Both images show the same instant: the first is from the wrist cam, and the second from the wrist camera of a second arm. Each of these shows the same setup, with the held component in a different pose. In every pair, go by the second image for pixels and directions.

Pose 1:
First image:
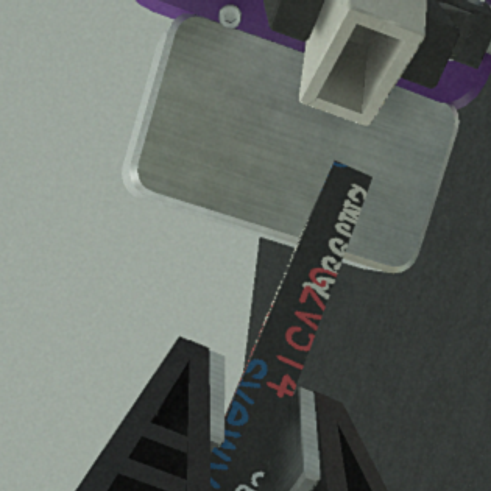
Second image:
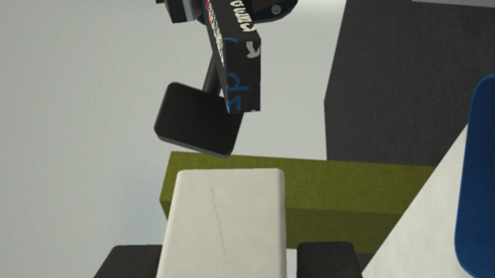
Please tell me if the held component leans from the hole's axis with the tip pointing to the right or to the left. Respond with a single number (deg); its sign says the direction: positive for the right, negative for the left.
+12

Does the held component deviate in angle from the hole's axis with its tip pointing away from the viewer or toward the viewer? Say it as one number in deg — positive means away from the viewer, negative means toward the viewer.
-11

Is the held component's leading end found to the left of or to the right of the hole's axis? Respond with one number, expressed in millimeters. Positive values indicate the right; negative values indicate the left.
-0.7

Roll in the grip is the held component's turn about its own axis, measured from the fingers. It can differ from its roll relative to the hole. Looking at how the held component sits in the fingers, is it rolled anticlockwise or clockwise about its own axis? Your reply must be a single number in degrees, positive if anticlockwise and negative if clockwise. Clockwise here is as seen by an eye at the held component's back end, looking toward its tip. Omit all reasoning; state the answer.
+9

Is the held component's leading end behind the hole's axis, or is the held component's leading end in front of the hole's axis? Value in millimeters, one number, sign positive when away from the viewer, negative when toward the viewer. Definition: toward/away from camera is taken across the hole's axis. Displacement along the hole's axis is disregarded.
-4.3
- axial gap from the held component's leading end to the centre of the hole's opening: 27.5 mm

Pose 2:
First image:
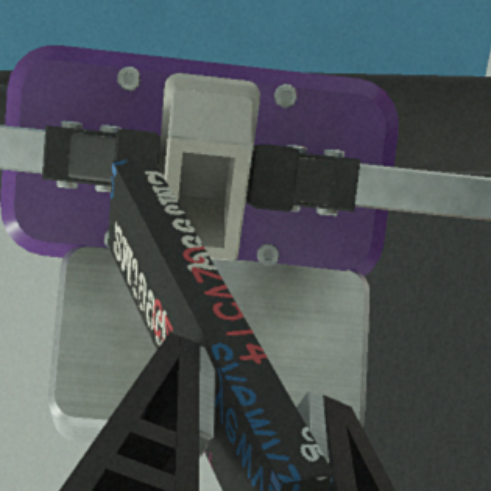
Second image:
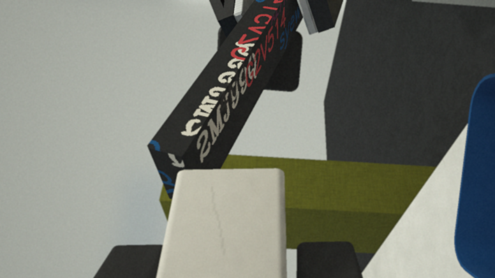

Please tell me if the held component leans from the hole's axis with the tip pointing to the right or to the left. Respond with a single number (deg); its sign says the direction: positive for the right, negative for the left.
-18

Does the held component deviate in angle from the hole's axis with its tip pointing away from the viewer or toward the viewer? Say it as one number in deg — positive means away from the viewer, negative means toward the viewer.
+5

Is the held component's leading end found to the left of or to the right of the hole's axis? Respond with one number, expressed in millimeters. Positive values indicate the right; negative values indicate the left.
-10.9

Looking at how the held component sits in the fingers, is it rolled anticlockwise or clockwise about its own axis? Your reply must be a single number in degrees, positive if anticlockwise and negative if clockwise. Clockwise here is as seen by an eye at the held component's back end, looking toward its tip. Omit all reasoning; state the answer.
+21

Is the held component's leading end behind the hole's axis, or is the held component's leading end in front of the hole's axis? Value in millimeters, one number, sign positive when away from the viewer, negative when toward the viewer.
+6.6
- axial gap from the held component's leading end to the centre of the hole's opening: 9.9 mm

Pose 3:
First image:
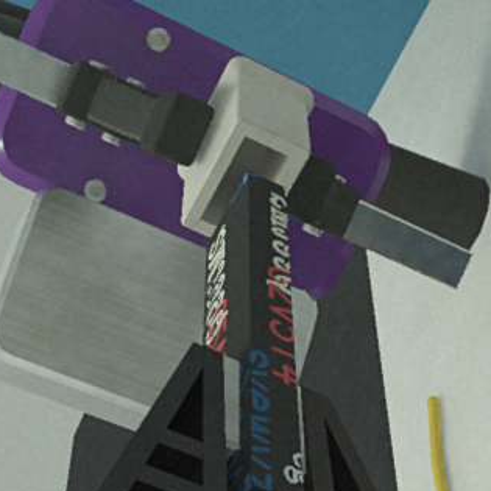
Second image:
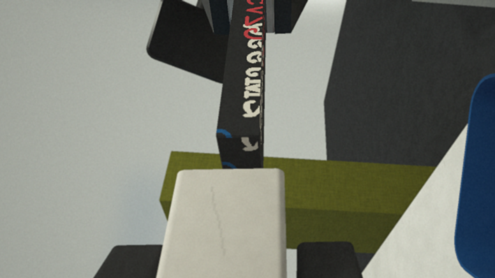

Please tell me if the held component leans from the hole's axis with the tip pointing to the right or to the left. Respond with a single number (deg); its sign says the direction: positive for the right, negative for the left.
0

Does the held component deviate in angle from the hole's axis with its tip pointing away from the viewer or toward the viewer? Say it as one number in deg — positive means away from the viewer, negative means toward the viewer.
0

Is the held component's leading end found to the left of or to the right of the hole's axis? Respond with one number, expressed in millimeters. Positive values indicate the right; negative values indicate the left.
0.0

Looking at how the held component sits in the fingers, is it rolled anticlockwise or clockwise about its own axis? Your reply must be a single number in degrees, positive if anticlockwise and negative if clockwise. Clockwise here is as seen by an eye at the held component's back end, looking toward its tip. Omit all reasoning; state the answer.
0

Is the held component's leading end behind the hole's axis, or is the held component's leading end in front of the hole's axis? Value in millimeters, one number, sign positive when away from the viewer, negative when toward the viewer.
0.0
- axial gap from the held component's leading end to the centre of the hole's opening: 9.2 mm
